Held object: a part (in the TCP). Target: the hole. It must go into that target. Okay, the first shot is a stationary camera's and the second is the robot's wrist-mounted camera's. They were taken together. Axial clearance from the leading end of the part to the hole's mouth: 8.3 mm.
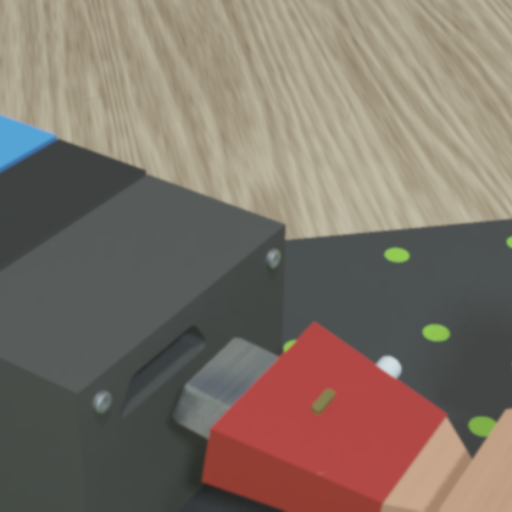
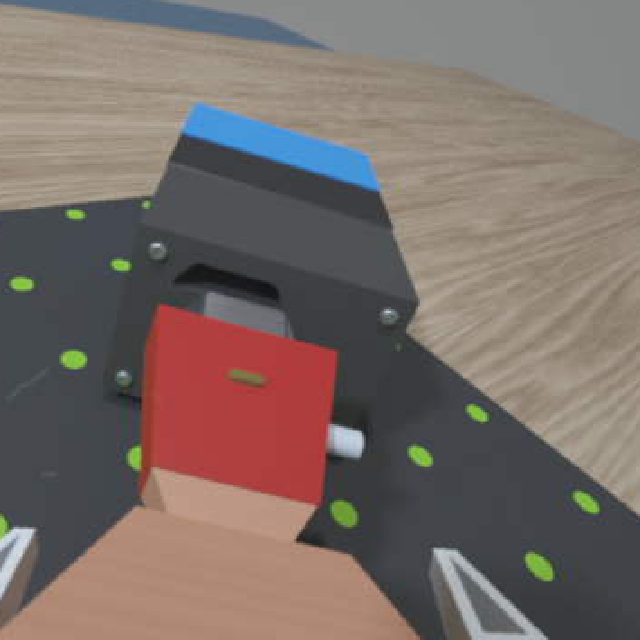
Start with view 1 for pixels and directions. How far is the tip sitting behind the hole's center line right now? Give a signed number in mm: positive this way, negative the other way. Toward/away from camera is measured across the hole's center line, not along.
2.0
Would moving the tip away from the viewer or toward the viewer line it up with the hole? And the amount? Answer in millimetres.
toward, 2.0 mm
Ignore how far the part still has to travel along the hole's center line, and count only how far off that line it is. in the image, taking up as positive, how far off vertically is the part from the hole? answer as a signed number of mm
+2.4 mm
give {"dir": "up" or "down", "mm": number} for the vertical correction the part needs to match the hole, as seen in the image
{"dir": "down", "mm": 2.4}
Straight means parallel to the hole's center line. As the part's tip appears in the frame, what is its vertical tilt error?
Tip tilted up
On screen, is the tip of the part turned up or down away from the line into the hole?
up
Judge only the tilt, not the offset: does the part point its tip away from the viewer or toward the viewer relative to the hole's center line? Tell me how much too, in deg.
toward, 7°
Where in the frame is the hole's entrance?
[164, 365]
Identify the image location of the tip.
[209, 371]
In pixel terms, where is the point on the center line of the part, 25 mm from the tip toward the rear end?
[323, 430]
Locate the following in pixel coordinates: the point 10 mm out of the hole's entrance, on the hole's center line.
[207, 384]
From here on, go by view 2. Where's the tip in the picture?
[242, 311]
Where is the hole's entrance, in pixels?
[231, 287]
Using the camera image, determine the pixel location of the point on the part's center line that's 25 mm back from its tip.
[235, 405]
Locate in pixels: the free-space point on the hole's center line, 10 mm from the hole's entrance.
[228, 312]
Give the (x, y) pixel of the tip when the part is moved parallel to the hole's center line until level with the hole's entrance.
[244, 290]
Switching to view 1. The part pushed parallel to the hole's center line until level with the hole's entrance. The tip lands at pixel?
[174, 356]
